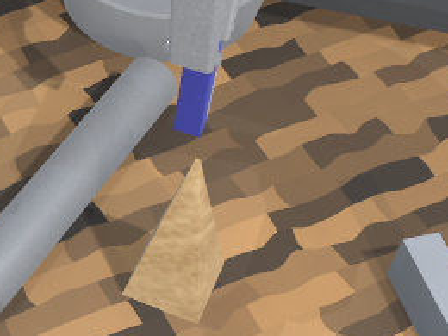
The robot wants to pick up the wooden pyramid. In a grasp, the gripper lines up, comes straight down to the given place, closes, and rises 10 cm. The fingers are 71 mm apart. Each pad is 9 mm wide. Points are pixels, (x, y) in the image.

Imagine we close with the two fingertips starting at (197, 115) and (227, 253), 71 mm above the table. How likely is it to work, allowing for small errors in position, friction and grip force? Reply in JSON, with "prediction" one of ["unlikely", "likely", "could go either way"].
{"prediction": "unlikely"}
